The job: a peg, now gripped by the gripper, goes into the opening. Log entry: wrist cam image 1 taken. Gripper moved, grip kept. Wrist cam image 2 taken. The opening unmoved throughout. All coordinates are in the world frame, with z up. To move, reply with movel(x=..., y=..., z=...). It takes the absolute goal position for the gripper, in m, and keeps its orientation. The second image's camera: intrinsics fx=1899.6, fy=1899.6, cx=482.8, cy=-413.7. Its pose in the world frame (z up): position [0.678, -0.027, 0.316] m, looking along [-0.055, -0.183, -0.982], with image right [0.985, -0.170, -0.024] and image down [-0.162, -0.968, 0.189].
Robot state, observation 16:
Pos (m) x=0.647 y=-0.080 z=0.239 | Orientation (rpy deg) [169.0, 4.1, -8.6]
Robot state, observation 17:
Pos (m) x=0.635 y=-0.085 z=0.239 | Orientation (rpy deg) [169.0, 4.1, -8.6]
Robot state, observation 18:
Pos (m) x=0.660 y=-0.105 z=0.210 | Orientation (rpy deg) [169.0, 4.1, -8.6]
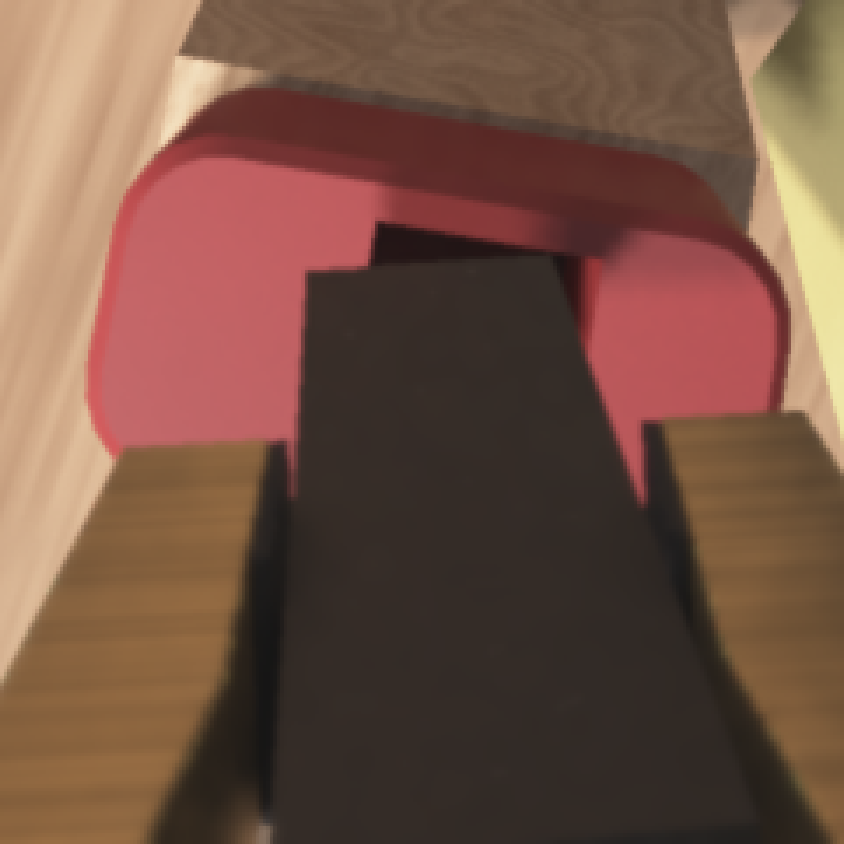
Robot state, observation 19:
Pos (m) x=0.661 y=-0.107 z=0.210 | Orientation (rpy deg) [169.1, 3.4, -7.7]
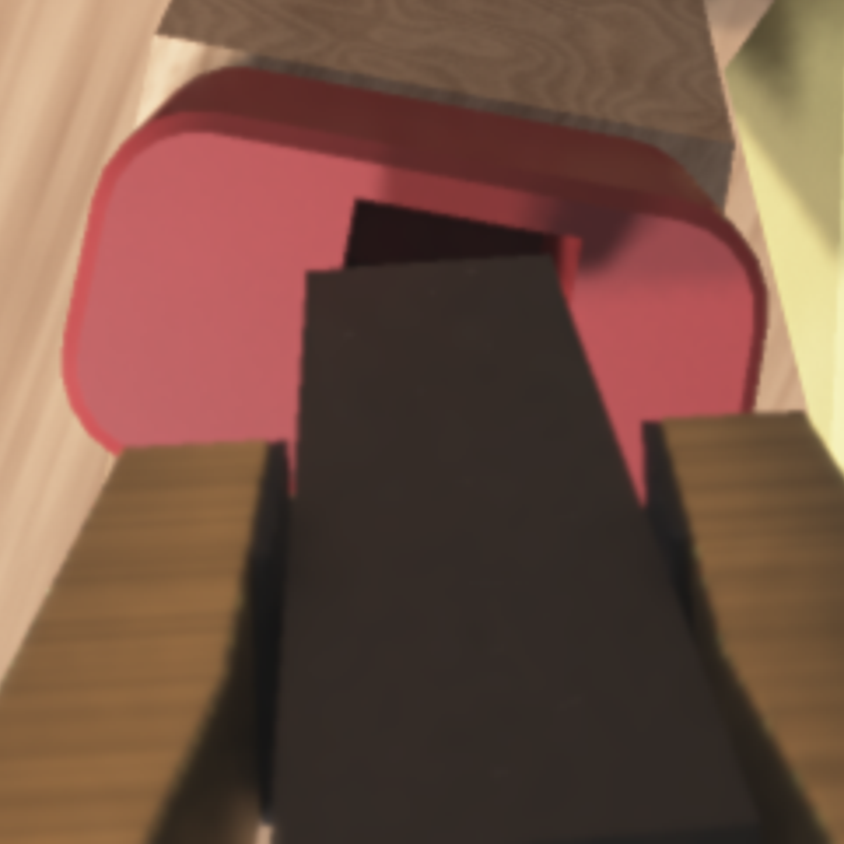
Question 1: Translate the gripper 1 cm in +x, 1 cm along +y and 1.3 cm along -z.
movel(x=0.671, y=-0.097, z=0.197)
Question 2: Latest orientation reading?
[169.1, 3.4, -7.7]
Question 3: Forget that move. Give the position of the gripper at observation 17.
x=0.635 y=-0.085 z=0.239
